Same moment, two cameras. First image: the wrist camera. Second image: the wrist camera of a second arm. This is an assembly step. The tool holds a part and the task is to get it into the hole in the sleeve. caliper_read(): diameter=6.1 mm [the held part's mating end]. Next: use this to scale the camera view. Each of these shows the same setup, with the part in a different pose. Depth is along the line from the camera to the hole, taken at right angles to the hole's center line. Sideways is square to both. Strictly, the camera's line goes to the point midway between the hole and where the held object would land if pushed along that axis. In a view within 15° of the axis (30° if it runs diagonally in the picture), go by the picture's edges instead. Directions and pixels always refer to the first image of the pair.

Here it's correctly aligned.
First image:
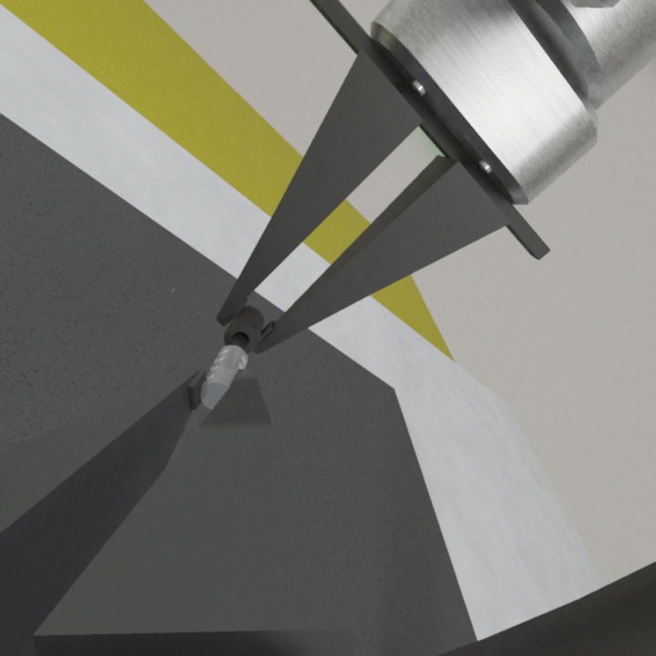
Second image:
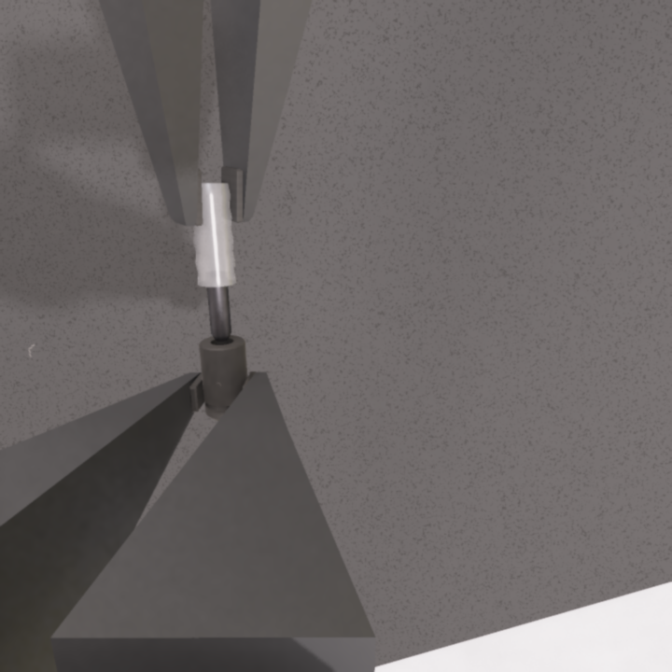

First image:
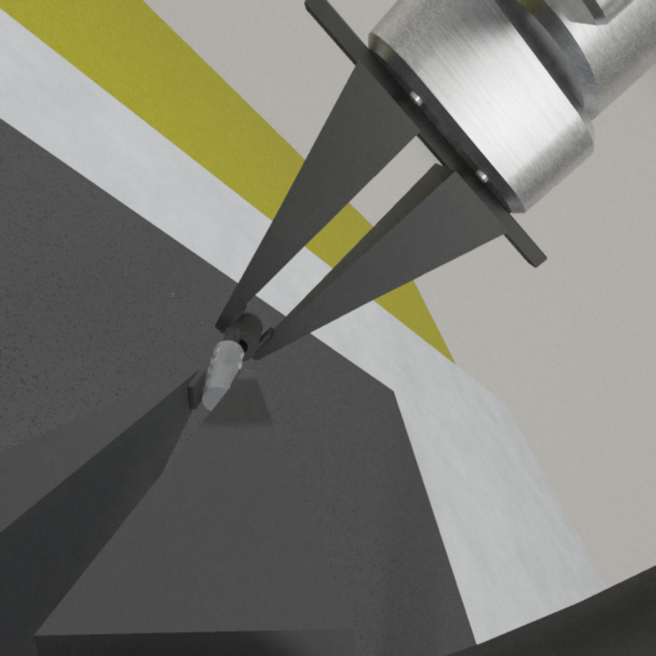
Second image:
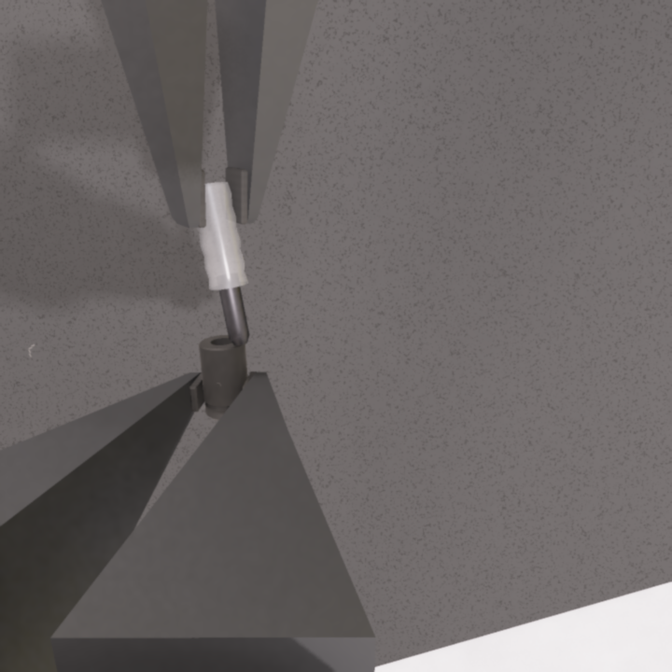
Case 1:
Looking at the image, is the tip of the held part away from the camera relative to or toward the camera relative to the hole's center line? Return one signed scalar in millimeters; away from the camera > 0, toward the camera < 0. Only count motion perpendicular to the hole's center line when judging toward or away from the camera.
-6.1

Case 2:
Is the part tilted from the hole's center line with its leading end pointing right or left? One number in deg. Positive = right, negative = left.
-6

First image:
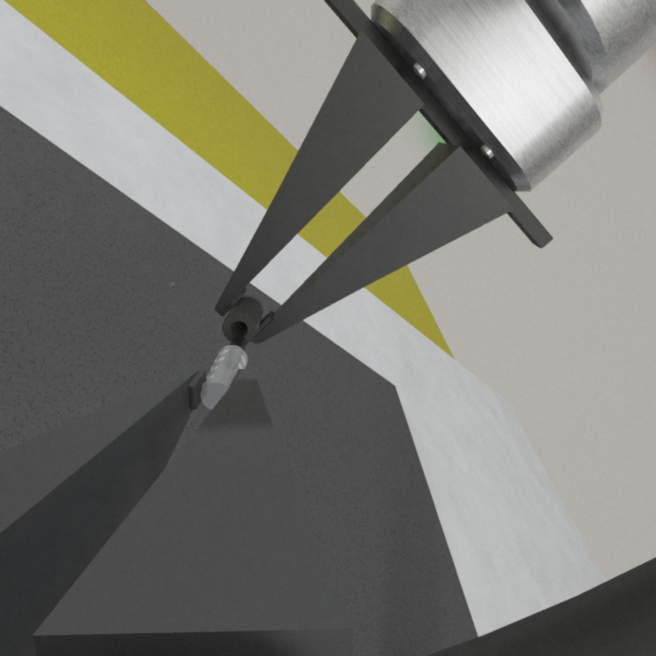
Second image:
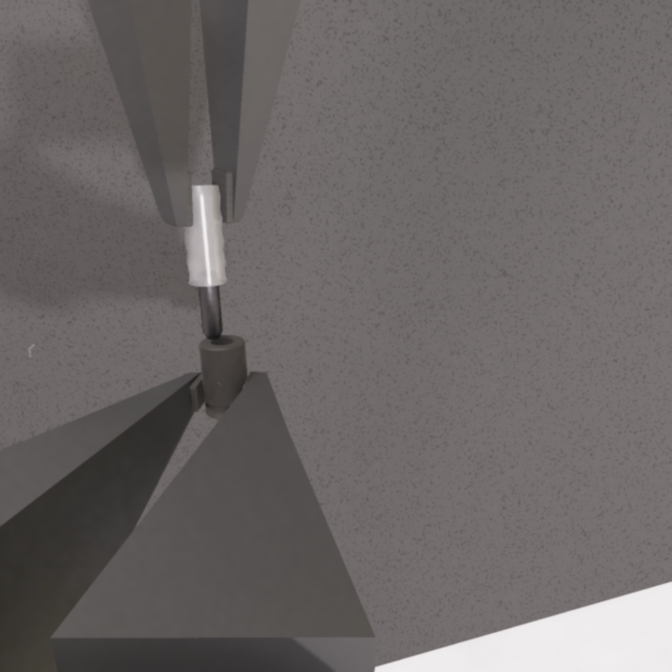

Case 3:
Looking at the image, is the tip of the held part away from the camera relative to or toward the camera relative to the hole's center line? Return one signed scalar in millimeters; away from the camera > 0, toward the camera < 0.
4.2

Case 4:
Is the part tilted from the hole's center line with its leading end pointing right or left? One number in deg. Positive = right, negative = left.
0

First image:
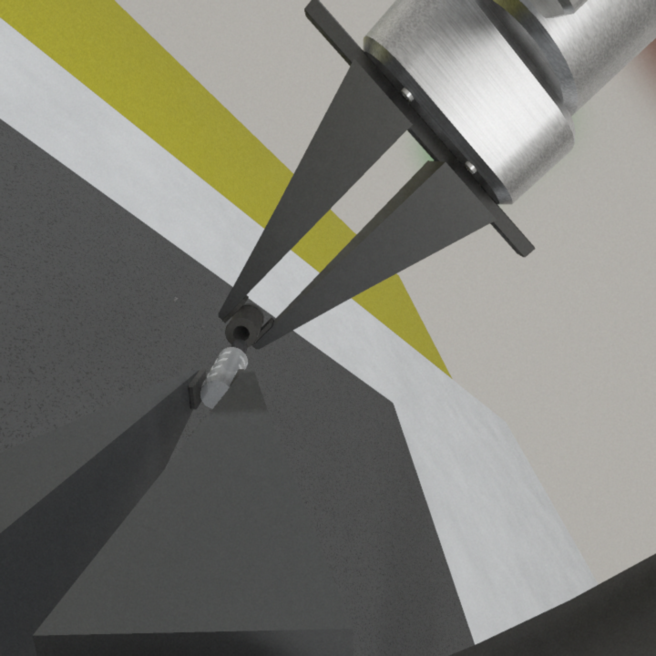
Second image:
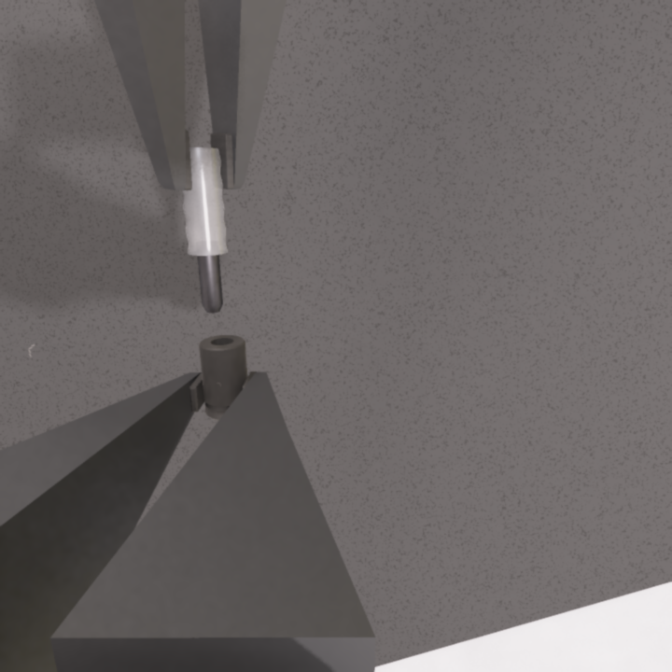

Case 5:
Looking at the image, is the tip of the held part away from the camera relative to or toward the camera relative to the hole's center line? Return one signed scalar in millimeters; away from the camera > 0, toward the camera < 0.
0.6

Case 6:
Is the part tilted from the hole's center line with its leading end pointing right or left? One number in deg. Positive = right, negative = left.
0

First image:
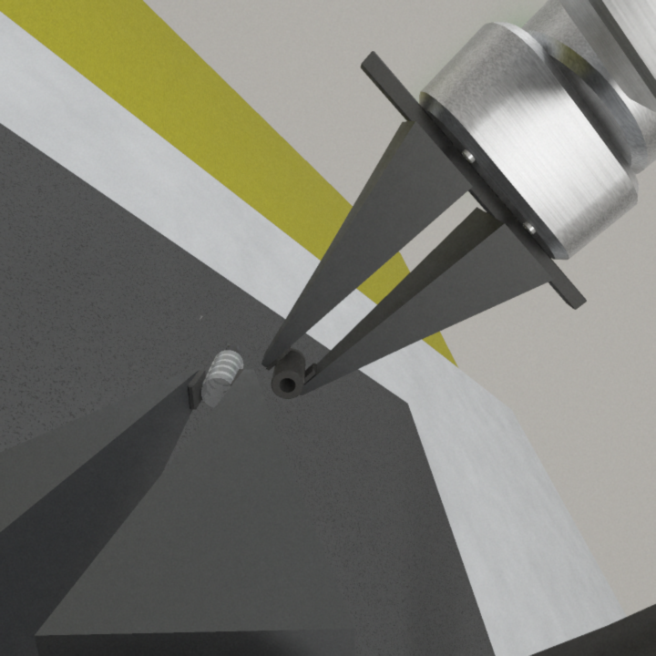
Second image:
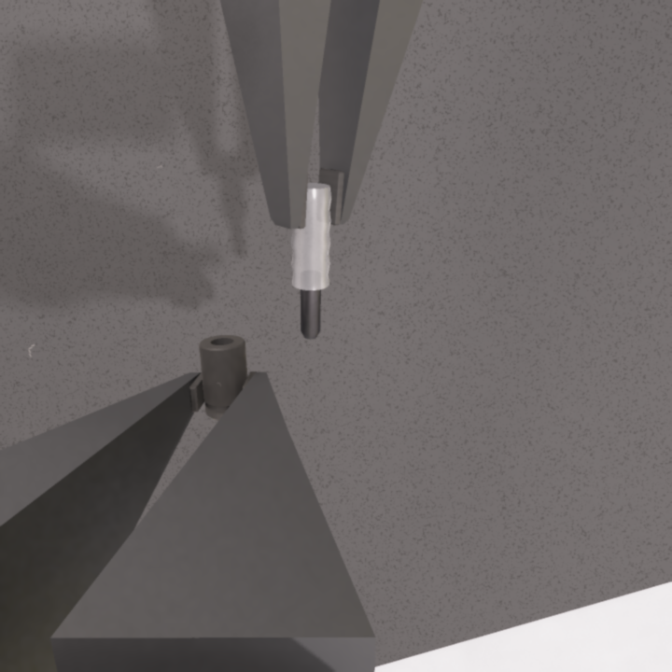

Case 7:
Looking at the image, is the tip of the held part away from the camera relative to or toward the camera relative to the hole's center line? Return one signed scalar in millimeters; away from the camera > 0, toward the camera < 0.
-9.5

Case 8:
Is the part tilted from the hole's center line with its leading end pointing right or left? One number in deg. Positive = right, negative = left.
-2

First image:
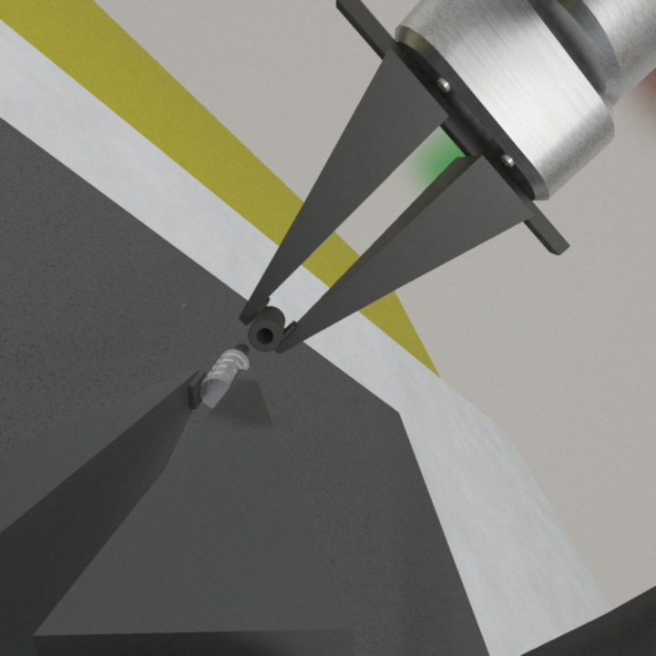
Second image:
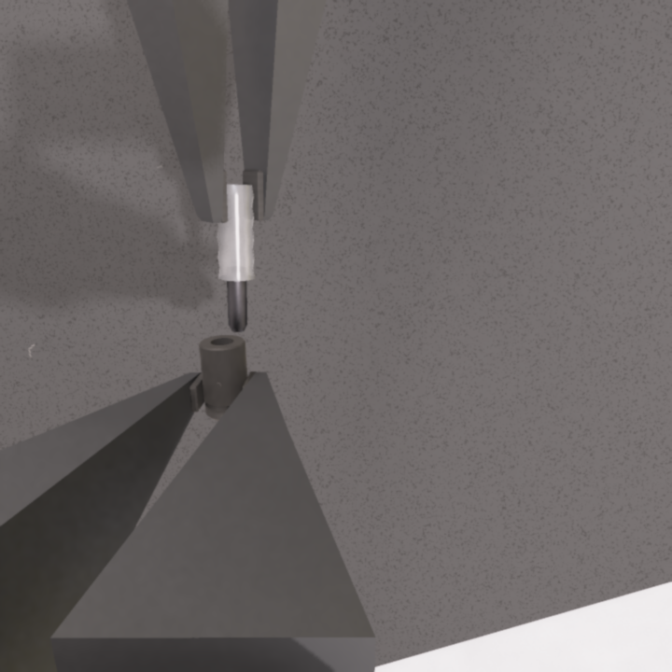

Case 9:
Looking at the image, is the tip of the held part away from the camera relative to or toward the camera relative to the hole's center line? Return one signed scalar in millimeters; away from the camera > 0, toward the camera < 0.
8.3

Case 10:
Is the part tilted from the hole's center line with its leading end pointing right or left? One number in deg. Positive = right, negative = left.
2
